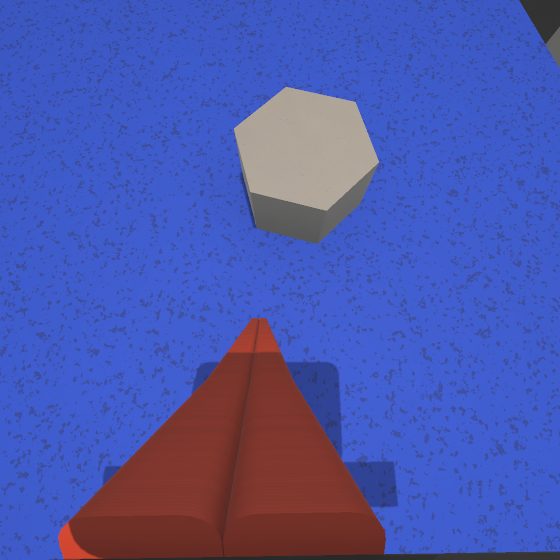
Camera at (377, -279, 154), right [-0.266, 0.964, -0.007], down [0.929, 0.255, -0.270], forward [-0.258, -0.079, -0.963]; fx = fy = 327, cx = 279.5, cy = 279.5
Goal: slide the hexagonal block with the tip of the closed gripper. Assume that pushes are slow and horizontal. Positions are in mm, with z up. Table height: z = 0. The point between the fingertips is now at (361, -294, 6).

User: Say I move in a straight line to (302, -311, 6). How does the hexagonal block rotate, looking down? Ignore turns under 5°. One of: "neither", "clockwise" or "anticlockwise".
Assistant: clockwise
